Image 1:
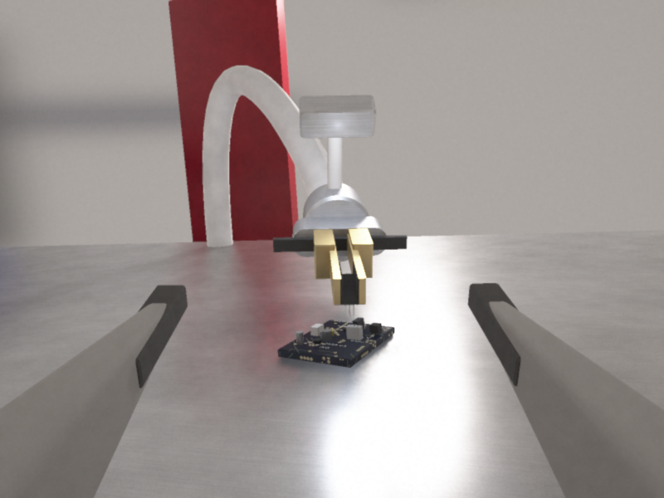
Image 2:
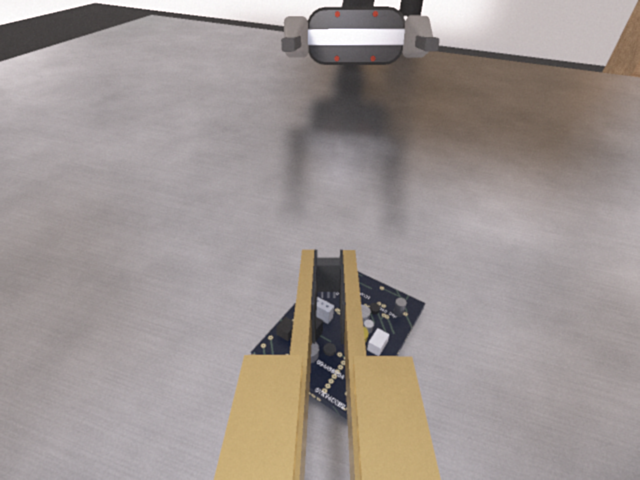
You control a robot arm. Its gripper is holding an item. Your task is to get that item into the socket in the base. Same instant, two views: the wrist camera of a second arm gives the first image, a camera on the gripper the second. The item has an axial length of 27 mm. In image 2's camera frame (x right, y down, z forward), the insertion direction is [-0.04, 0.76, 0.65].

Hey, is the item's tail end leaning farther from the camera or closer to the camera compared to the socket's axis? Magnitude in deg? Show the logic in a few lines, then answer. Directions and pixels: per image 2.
Bottom at (328, 297)
20 mm back along its center line: (328, 271)
If it were straight, that would be at (330, 263)
The difference has a component of 7.5 px closer to the camera
At about 1.87 px/mm, that's 7.5 / 1.87 = 4.0 mm
Its tail end leans asin(4.0 / 20) = 12° that way, so its bottom points farther from the camera
Final answer: 12° closer
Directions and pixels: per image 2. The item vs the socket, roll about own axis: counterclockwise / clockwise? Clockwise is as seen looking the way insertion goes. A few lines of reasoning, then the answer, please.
Across its bottom, its midline runs from (321, 297) to (335, 297)
Matched to the socket, that would run from (322, 293) to (334, 300)
So it's rolled about 32° counterclockwise
Final answer: counterclockwise
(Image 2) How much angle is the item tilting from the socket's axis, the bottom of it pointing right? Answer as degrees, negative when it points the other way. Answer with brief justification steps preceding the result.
Bottom at (328, 297)
20 mm back along its center line: (328, 271)
If it were straight, that would be at (330, 263)
The difference has a component of 1.9 px left
At about 2.61 px/mm, that's 1.9 / 2.61 = 0.7 mm
Its tail end leans asin(0.7 / 20) = 2° that way, so its bottom points right
Final answer: 2
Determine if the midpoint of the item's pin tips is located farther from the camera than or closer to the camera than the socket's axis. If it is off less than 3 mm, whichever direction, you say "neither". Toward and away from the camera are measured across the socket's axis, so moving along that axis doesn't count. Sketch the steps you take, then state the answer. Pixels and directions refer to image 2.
Image 2: bottom at (328, 297), socket at (322, 303)
Image 1: bottom at (349, 316), socket at (354, 325)
Let g be the gap along the axis, d the offset away from image 2's camera, and s the offset to the right in image 2
s ≈ 2.4 mm
In image 2 it looks 2.7 mm out along the axis: 0.63 g + 0.77 d - 0.01 s = 2.7
In image 1 it looks 6.0 mm out along the axis: 0.95 g - 0.3 d - 0.01 s = 6.0
Solving: g = 5.9 mm, d = -1.3 mm
Final answer: neither
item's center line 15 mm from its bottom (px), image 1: (349, 292)
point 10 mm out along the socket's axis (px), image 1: (353, 310)
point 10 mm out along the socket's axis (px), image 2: (323, 288)
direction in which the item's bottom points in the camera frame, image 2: [0.01, 0.61, 0.79]
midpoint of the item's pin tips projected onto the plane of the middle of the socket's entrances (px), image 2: (327, 306)
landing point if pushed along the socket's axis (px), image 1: (350, 325)
